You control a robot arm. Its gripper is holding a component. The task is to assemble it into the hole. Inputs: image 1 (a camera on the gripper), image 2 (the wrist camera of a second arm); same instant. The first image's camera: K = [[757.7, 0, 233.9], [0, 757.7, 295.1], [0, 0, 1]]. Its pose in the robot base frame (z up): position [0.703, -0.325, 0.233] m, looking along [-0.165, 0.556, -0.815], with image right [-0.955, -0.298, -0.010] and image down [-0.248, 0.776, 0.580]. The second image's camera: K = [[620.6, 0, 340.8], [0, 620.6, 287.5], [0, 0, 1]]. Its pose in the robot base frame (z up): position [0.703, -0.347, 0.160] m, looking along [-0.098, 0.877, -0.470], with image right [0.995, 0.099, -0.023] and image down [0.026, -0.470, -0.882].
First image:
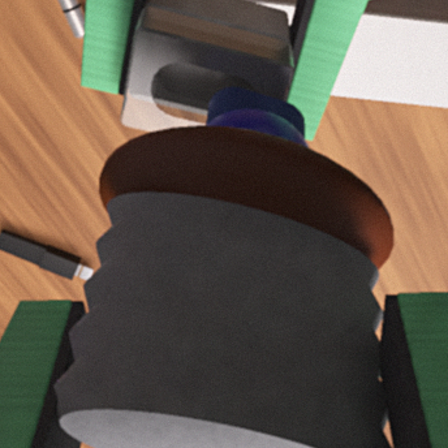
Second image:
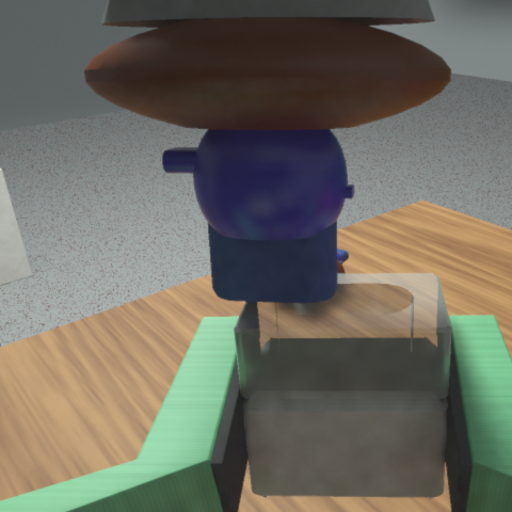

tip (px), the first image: (257, 114)
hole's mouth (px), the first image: (204, 96)
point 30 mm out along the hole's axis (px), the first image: (192, 208)
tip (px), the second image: (275, 292)
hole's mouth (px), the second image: (344, 298)
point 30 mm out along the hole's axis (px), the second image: (335, 17)
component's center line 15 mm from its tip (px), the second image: (270, 163)
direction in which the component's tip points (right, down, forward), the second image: [0.00, 0.95, 0.31]
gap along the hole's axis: 0.6 mm
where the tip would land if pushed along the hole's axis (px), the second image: (275, 297)
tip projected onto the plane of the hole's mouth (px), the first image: (257, 112)

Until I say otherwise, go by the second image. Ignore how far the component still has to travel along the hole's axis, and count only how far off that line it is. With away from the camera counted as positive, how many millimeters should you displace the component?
-1.4 mm

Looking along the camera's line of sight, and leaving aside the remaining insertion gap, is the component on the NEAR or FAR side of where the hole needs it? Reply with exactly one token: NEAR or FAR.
FAR

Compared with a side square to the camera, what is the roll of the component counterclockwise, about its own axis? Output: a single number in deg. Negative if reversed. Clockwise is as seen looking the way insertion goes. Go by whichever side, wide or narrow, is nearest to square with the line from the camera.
-12

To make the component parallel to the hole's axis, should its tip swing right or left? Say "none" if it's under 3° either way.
none

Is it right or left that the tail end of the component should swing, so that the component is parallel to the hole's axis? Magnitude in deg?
2° left

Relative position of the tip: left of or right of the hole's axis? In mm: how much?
8.0 mm left

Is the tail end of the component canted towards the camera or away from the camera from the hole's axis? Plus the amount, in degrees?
6° away

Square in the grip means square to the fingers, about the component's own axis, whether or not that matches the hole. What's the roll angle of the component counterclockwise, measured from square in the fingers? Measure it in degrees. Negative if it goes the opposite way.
-19

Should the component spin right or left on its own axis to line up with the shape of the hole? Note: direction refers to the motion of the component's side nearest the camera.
right

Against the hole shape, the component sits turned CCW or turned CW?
CW
